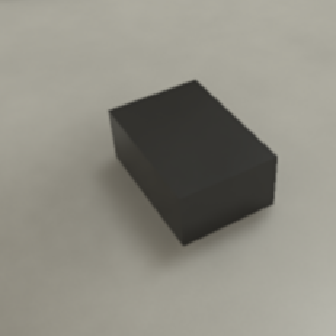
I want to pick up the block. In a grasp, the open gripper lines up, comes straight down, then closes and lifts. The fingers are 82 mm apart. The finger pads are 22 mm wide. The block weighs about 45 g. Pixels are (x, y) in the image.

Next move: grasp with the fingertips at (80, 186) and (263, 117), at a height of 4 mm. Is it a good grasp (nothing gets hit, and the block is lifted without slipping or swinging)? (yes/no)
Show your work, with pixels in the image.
Way in: clear.
The fingers overlap it by 20 mm from their tips.
Width at the pads: 38 mm
Once gripped, the pads press on it head-on.
Weight: about 45 g
Center of mass: (189, 156), 15 mm horizontally from the middle of where it's gripped
The pads can hold that.
Answer: yes
